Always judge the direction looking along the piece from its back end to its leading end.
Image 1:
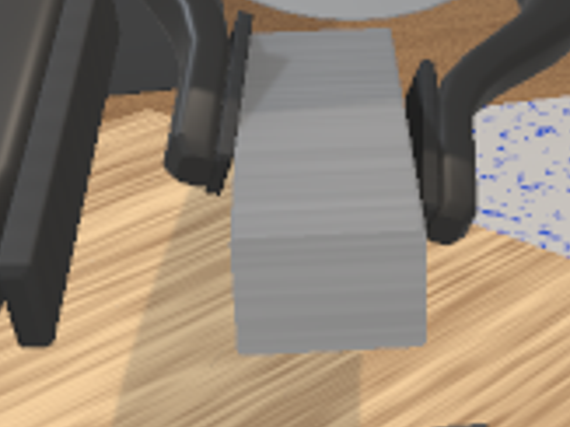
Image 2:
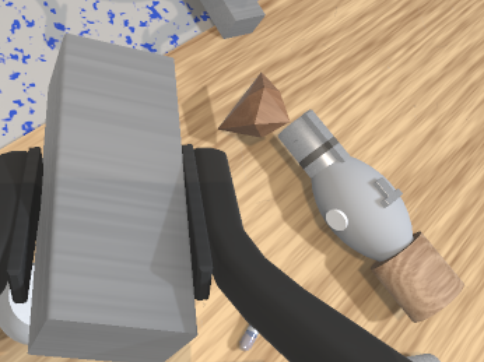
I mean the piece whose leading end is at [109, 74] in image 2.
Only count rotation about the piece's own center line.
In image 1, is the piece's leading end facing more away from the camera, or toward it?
Toward

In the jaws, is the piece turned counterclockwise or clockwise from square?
Clockwise

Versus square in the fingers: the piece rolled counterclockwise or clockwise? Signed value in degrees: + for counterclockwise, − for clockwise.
-18.4
